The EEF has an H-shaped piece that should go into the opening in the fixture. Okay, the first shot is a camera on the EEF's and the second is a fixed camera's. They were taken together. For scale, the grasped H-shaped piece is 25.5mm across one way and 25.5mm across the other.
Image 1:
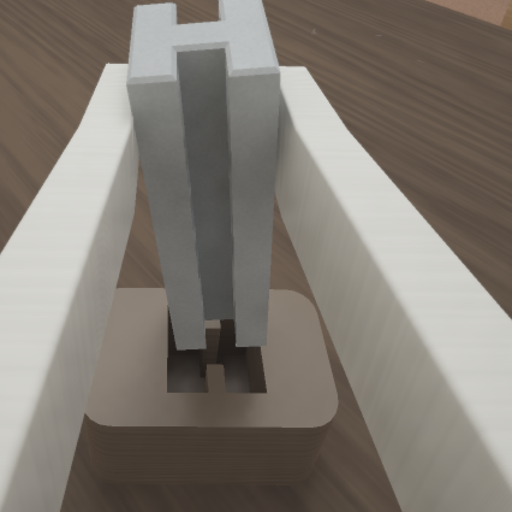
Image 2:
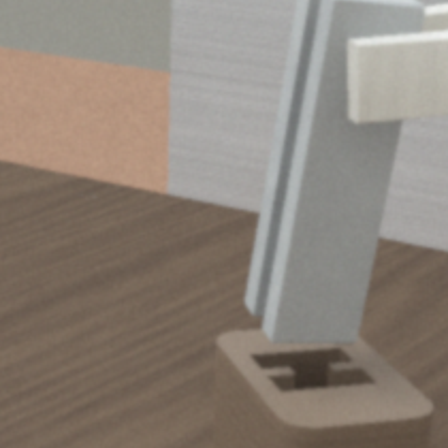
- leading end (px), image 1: (218, 307)
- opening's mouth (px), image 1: (214, 345)
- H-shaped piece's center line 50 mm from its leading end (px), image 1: (211, 201)
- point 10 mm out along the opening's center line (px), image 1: (216, 327)
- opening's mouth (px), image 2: (311, 368)
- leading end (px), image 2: (299, 325)
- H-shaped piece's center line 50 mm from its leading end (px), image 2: (330, 160)
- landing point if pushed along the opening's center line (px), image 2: (296, 368)
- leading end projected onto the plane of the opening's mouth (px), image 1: (215, 333)

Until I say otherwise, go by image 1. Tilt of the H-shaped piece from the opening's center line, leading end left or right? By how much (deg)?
right, 5°

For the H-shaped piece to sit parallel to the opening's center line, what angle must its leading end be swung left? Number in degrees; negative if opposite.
+5

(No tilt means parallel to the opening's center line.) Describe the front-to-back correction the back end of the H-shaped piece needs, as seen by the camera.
Leaning away from the camera

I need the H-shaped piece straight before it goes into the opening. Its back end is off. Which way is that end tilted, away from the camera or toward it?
Toward the camera.

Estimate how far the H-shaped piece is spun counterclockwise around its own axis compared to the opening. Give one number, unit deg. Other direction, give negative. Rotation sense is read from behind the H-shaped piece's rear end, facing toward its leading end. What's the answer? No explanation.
0

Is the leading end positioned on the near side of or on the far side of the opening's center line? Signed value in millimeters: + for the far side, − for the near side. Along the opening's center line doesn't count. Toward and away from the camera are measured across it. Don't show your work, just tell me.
+4.4
